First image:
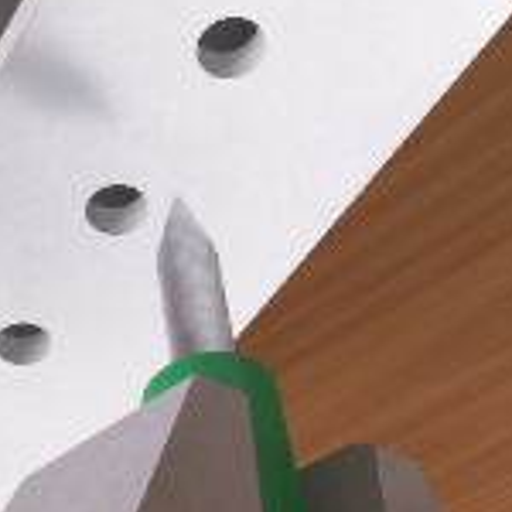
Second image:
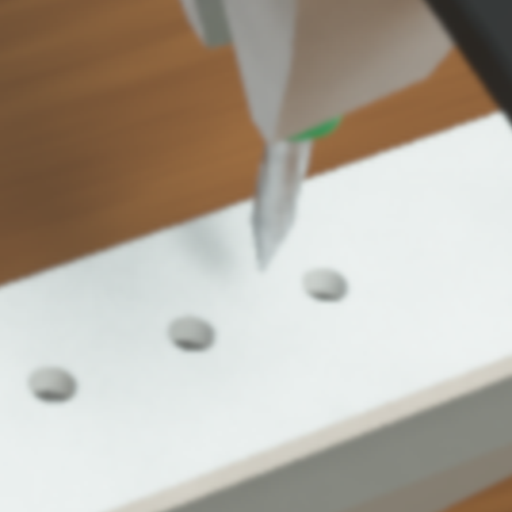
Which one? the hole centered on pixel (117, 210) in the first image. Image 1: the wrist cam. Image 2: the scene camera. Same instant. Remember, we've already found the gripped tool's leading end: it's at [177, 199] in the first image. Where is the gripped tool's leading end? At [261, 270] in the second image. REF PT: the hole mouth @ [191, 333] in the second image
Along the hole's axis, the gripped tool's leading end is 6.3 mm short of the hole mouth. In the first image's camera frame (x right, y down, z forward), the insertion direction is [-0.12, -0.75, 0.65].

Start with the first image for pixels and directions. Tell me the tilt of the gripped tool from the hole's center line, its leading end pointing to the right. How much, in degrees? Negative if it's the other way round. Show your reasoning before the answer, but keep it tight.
Leading end at [177, 199]
10 mm back along its center line: [192, 290]
If it were straight, that would be at [193, 293]
The difference has a component of 0.8 px to the left
At about 14.66 px/mm, that's 0.8 / 14.66 = 0.1 mm
Its back end leans asin(0.1 / 10) = 1° that way, so its leading end points to the right
So: 1

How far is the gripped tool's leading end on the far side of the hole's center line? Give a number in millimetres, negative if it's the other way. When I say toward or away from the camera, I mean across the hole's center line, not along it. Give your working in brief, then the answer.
The first image: leading end at [177, 199], hole at [117, 210]
The second image: leading end at [261, 270], hole at [191, 333]
Let g be the gap along the axis, d the offset away from the first image's camera, and s the offset to the right in the first image
s ≈ 4.6 mm
In the first image it looks -0.3 mm out along the axis: 0.64 g + 0.77 d - 0.03 s = -0.3
In the second image it looks 7.5 mm out along the axis: 0.72 g - 0.68 d - 0.15 s = 7.5
Solving: g = 6.3 mm, d = -5.4 mm
So: -5.4
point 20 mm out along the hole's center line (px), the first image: [140, 394]
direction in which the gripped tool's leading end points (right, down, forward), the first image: [-0.11, -0.74, 0.66]
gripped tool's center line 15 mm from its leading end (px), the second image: [286, 153]
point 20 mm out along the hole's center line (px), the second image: [220, 183]
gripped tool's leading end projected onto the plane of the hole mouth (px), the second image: [252, 315]
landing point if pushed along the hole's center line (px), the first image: [168, 147]
